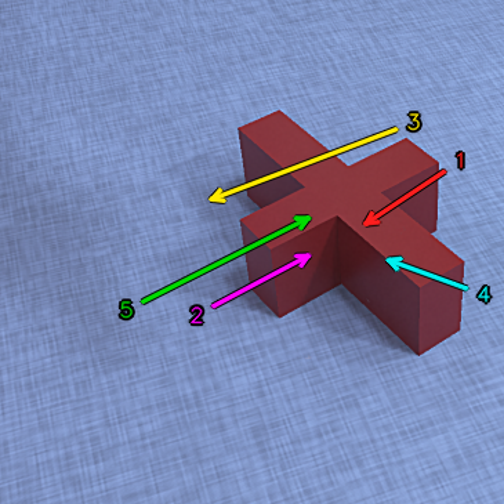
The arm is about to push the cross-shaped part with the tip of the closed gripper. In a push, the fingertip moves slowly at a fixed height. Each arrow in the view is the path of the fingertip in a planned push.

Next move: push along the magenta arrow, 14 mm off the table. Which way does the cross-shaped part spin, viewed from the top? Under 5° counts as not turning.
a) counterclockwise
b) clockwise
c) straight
c
